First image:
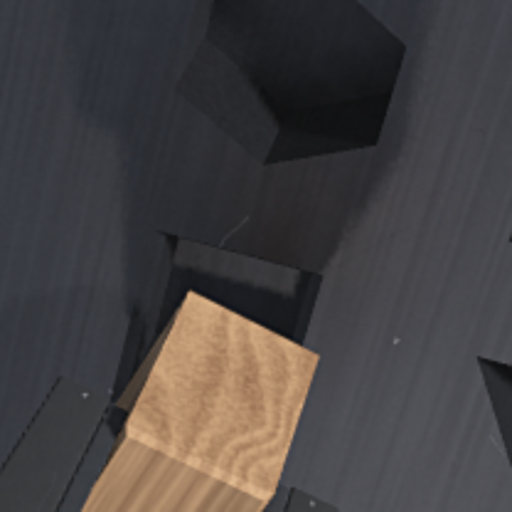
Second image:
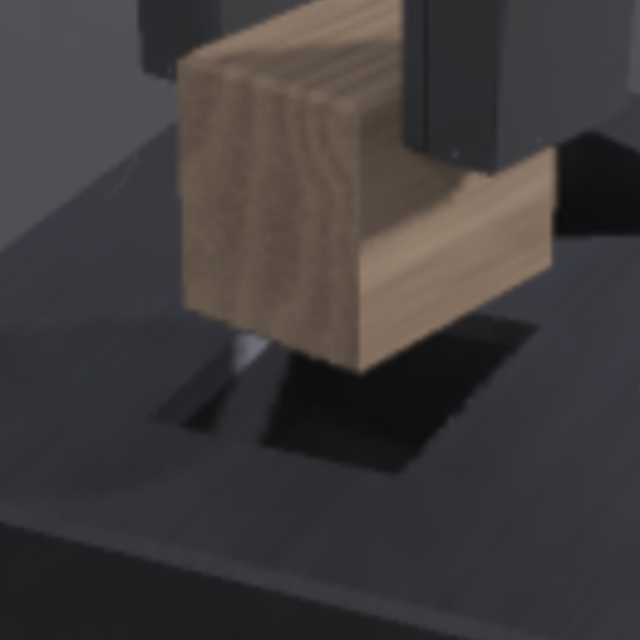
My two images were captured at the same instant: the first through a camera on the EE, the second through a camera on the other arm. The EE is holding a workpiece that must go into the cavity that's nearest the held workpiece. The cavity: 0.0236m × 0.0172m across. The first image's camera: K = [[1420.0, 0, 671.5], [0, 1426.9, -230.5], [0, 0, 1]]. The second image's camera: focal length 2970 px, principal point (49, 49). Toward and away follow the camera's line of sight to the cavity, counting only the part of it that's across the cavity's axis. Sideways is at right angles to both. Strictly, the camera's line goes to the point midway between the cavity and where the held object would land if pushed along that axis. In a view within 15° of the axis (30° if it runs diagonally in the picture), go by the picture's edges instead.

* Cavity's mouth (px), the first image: (214, 340)
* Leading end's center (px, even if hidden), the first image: (211, 386)
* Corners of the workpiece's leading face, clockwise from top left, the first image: (193, 293), (313, 352), (227, 475), (111, 419)
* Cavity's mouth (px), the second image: (348, 371)
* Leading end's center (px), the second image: (369, 293)
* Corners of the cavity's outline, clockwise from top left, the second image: (171, 415), (309, 289), (516, 329), (391, 464)
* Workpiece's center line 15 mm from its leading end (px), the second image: (368, 102)
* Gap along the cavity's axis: 7 mm
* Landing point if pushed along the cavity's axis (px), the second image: (369, 375)
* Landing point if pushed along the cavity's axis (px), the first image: (229, 343)
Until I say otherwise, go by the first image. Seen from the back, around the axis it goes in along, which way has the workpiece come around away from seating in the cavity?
Clockwise
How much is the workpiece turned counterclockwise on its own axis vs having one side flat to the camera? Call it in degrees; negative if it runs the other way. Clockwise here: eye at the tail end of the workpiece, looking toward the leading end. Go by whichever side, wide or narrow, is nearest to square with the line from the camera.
-9.1
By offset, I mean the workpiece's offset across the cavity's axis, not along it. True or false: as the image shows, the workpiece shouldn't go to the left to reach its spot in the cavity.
False
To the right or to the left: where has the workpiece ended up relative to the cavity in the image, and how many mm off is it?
To the right, 2 mm
